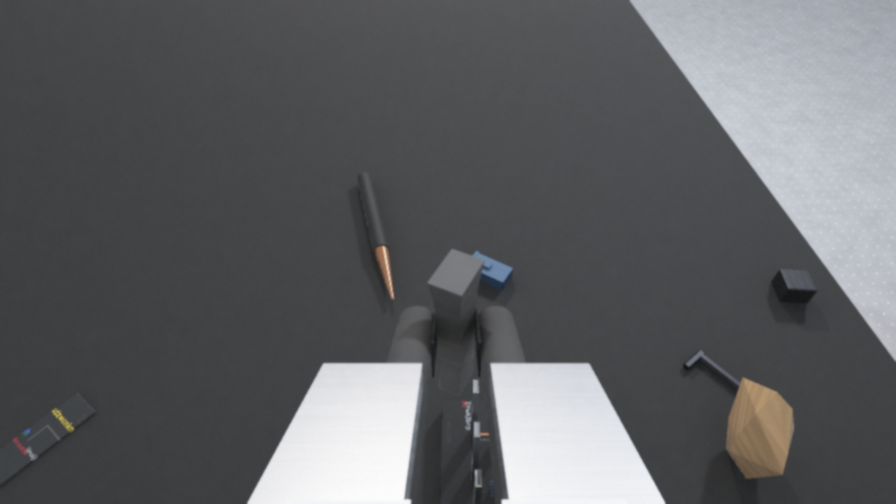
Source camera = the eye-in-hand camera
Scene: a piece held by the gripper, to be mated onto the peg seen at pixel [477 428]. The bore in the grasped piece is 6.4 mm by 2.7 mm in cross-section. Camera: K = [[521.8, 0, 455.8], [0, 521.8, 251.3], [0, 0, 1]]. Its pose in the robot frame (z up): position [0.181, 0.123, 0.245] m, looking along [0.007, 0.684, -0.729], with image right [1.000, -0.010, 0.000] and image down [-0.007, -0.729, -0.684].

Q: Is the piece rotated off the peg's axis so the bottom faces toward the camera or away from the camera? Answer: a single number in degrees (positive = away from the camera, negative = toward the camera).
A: -3

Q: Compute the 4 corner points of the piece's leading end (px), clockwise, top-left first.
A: (453, 362), (473, 371), (459, 397), (438, 388)

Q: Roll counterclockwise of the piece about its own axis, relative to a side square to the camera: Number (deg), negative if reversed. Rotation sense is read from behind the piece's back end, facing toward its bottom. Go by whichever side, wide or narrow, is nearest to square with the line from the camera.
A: -26

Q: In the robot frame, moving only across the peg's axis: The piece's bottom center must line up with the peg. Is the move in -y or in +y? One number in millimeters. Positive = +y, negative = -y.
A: -6

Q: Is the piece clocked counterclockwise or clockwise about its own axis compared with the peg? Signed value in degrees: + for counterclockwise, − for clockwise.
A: -26

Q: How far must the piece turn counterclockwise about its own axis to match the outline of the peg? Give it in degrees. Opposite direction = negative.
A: 26

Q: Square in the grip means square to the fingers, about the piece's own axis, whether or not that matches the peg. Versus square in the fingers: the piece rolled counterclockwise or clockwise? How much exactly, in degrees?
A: Clockwise, 26°

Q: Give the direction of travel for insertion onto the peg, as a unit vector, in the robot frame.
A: [0.00, 0.00, -1.00]

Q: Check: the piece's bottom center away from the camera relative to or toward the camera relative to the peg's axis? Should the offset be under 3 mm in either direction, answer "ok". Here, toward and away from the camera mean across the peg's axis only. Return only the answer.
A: Away

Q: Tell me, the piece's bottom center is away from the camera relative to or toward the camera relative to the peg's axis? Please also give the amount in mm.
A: Away, 6 mm

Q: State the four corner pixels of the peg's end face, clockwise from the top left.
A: (475, 422), (478, 422), (478, 434), (475, 434)

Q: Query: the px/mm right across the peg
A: 2.7

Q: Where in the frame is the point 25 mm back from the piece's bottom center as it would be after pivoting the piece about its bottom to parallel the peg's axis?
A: (456, 339)

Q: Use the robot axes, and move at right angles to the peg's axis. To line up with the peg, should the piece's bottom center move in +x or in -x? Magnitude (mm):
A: +x, 8 mm

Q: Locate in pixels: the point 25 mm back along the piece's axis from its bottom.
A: (456, 336)

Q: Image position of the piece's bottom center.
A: (456, 379)

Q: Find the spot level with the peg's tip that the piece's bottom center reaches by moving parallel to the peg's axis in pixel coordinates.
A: (456, 412)

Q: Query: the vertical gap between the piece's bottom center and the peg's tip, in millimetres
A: 25 mm

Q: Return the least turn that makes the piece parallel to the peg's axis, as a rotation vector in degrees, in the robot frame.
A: [3, 0, 0]
